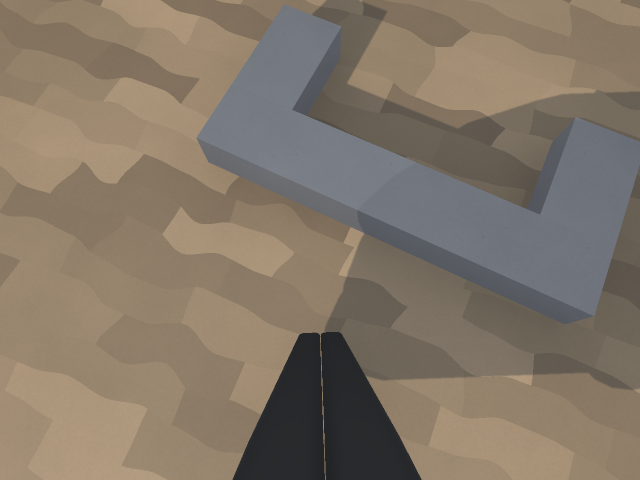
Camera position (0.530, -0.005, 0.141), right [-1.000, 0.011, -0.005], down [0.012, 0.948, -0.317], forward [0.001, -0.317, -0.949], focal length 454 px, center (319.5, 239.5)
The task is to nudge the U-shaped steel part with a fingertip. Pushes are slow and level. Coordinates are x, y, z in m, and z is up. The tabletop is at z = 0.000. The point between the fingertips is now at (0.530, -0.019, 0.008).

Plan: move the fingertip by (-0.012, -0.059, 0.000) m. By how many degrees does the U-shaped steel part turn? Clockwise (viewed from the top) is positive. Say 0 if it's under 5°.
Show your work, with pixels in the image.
The push goes from (320, 342) to (354, 159).
In the image, it goes mostly up.
The center of mass is at (406, 172).
The push's line passes left of the center of mass.
Pushing up, left of the center of mass, turns it clockwise.
Answer: 16
